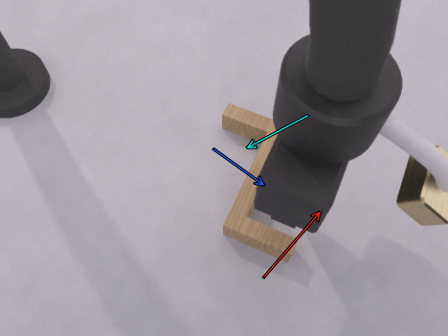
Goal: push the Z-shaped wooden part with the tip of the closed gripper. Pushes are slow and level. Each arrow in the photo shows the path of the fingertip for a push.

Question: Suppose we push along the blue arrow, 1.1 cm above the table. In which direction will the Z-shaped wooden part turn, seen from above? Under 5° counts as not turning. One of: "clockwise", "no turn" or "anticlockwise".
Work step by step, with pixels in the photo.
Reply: The push goes from (213, 149) to (263, 184).
In the photo, it goes mostly right.
The center of mass is at (256, 178).
The push's line passes through the center of mass.
Pushing right, through the center of mass, slides it with almost no turn.
Answer: no turn
